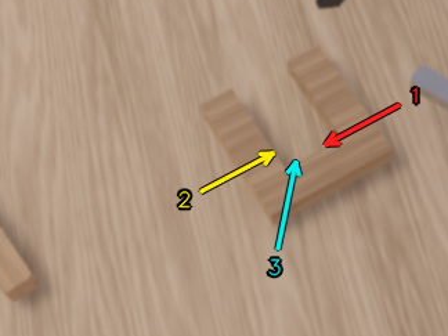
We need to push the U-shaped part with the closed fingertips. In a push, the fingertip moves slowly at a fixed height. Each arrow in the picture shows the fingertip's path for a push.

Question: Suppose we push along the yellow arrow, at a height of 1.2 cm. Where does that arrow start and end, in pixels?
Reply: From [201, 191] to [272, 153]

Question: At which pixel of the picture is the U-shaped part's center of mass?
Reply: [300, 139]

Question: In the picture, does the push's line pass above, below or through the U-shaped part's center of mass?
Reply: Through it

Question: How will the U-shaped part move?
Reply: It slides along with almost no turn.
